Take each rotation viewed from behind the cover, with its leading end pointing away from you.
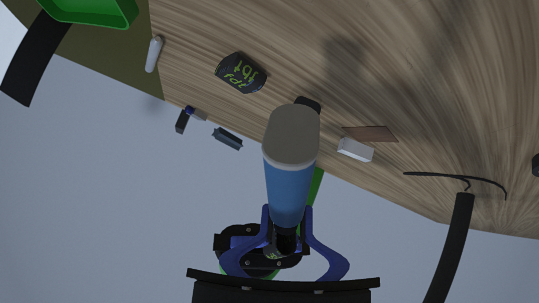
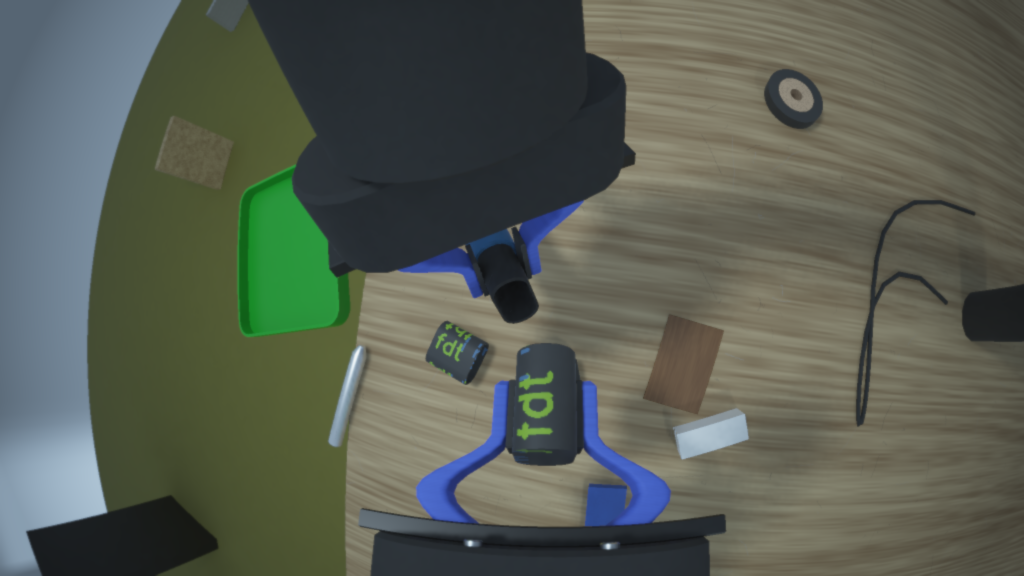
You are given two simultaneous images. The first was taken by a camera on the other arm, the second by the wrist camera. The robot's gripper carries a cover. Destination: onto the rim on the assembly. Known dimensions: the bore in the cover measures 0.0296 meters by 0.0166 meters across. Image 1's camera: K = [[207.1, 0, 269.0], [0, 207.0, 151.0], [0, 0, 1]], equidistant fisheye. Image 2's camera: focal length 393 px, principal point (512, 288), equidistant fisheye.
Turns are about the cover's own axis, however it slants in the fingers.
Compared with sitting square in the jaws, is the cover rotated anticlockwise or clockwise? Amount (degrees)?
0°
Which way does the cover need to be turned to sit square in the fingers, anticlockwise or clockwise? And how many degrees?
0°
